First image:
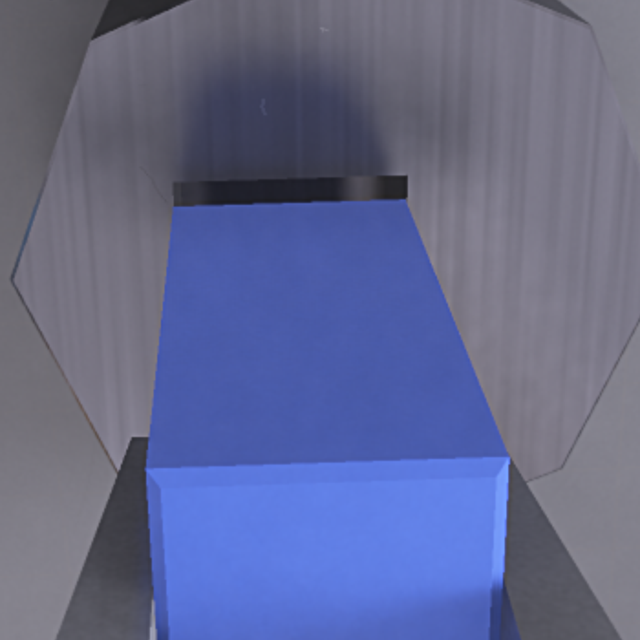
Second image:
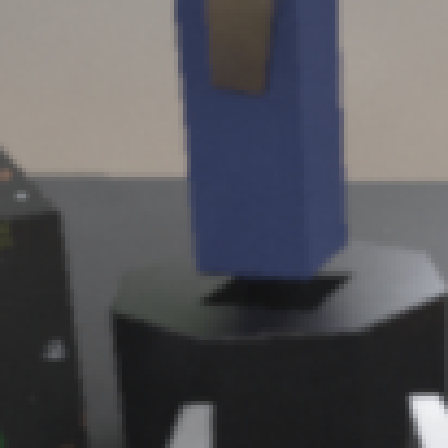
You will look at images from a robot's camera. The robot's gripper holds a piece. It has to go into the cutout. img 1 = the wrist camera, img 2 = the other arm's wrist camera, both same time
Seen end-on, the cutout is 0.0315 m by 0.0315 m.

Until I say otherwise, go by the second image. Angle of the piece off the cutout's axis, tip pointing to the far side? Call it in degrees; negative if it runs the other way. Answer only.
0
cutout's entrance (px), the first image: (292, 288)
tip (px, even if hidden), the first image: (290, 307)
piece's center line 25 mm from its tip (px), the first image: (300, 387)
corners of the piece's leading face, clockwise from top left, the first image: (183, 212), (395, 205), (392, 397), (192, 403)
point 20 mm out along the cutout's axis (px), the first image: (299, 346)
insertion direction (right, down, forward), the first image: [-0.02, -0.39, 0.92]
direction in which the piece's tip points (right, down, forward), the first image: [-0.02, -0.39, 0.92]
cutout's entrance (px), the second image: (276, 288)
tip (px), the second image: (273, 261)
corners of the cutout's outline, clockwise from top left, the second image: (195, 304), (243, 268), (353, 274), (314, 312)
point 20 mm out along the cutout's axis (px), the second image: (272, 213)
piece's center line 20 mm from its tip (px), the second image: (269, 185)
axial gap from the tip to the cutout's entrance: 7.4 mm
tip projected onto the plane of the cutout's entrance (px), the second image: (275, 289)
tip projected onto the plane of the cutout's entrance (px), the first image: (288, 287)
